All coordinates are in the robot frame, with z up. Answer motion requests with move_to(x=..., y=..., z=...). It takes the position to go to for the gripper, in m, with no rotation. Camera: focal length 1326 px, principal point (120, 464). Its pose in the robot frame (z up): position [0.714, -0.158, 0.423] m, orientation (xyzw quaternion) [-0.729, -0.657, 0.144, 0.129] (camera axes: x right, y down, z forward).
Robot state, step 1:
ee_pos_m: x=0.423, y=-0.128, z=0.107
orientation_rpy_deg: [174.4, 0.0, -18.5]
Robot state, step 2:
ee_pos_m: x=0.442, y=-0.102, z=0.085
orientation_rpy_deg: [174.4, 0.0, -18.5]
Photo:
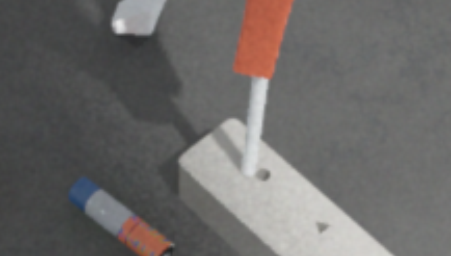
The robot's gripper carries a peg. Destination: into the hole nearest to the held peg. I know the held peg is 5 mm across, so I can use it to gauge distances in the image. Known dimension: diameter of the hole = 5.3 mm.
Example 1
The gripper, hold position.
move_to(x=0.442, y=-0.102, z=0.085)

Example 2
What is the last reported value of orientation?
[174.4, 0.0, -18.5]
